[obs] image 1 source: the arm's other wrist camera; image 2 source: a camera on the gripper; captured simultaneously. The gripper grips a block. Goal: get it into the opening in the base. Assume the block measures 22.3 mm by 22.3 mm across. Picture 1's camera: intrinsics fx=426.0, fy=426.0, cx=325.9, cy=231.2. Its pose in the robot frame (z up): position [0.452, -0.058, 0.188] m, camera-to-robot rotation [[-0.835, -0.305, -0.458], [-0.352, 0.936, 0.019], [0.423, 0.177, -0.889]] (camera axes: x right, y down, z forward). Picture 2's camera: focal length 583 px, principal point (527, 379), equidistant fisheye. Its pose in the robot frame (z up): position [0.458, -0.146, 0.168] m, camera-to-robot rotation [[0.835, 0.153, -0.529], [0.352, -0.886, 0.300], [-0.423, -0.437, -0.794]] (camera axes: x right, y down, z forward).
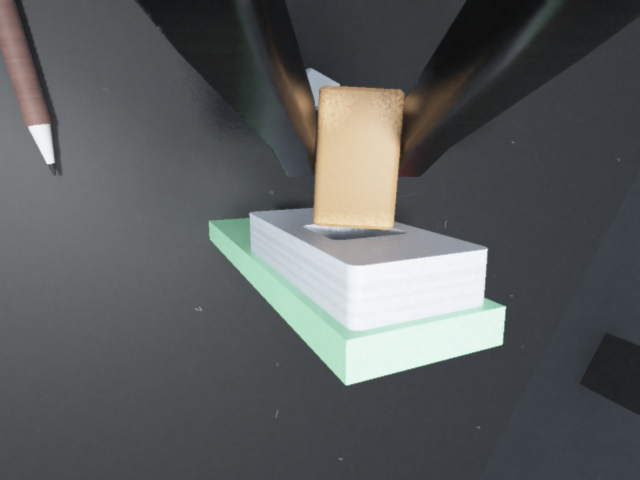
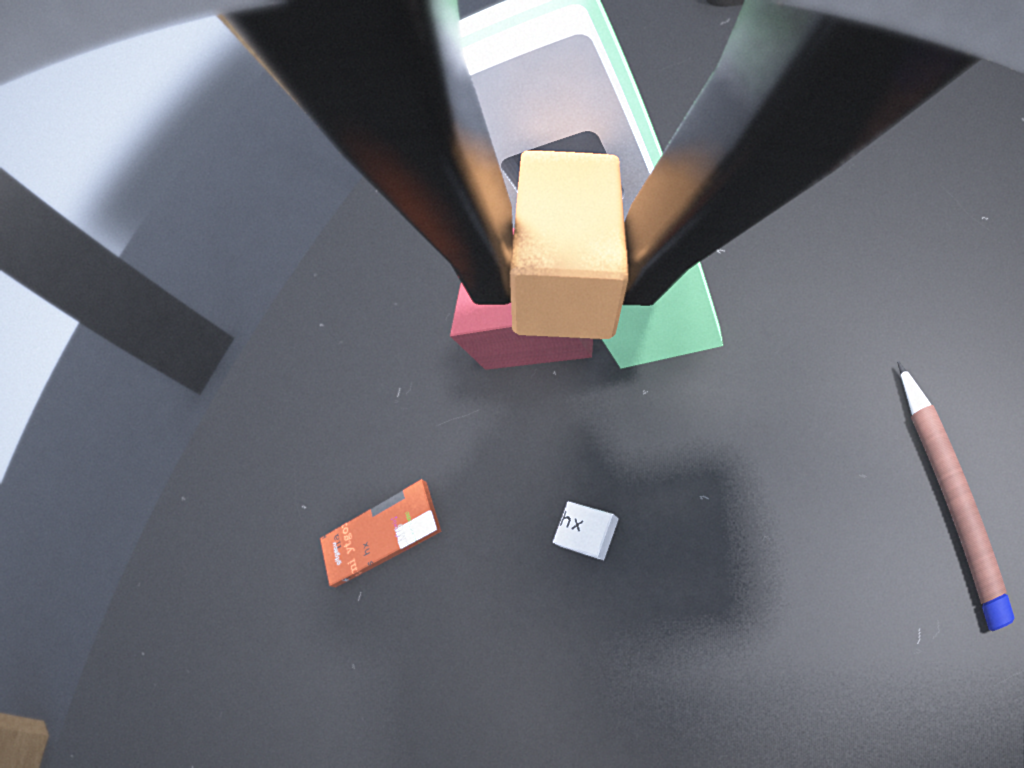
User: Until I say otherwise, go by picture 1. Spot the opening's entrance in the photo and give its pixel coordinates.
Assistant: (353, 229)
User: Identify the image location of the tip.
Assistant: (351, 221)
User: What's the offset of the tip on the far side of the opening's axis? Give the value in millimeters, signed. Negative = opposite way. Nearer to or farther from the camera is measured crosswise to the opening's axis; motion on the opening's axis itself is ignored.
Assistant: -0.5
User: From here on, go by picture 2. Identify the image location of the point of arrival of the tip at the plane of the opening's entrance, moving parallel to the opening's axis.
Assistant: (567, 179)
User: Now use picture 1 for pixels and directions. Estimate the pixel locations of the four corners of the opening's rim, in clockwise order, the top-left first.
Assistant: (300, 225), (367, 220), (411, 233), (334, 240)
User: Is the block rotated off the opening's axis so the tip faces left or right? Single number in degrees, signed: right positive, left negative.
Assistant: -3
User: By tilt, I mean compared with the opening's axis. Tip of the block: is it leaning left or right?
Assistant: Left.
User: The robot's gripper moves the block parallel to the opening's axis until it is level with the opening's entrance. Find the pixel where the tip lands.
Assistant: (350, 229)
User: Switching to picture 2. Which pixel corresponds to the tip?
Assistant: (568, 185)
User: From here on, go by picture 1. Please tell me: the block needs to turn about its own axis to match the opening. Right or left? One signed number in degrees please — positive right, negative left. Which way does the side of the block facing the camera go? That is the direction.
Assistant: 25
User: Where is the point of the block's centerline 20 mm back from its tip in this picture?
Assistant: (355, 153)
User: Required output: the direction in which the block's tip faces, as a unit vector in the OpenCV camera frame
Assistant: [-0.05, 0.98, 0.21]
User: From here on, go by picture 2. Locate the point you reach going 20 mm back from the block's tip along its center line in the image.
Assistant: (567, 246)
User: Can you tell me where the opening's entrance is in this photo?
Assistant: (564, 180)
